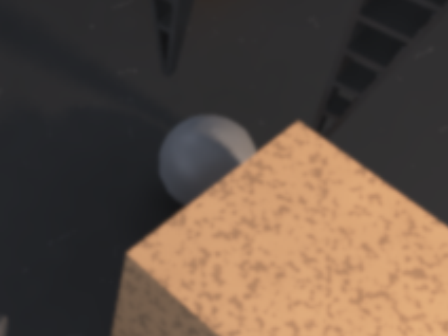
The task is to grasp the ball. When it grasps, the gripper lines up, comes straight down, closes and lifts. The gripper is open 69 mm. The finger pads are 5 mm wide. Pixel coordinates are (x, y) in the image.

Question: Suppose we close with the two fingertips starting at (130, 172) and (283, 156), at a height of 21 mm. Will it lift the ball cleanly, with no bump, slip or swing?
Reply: Yes
